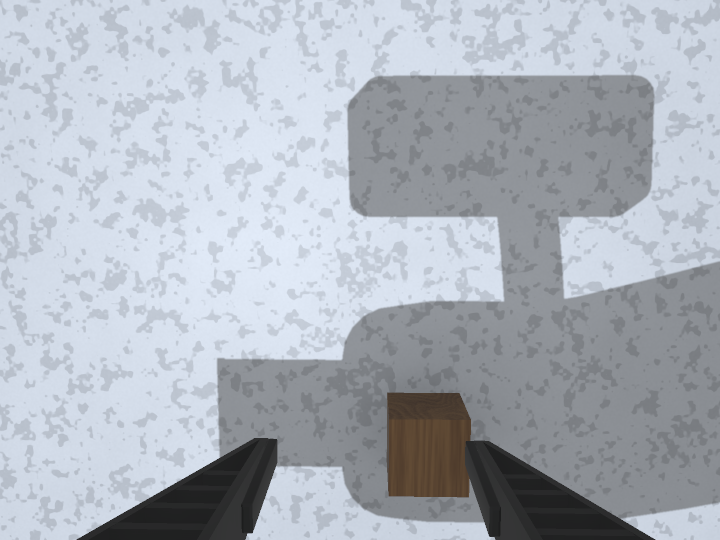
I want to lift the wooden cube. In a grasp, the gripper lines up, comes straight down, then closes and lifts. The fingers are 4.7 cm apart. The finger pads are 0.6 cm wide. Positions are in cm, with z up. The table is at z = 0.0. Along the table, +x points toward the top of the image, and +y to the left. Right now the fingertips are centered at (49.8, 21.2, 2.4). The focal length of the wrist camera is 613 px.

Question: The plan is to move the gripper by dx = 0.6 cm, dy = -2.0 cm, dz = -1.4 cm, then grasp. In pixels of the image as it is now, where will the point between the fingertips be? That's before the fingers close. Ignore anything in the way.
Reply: (444, 409)

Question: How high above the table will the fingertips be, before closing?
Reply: 1.0 cm

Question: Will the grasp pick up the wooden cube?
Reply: Yes

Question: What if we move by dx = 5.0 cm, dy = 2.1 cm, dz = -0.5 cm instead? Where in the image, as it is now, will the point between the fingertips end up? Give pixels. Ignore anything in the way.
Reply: (289, 251)

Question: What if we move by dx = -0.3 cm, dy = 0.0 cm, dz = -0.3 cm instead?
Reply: (370, 456)

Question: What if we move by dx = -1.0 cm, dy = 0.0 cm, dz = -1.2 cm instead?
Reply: (371, 468)

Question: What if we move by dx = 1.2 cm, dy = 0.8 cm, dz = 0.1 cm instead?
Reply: (340, 407)
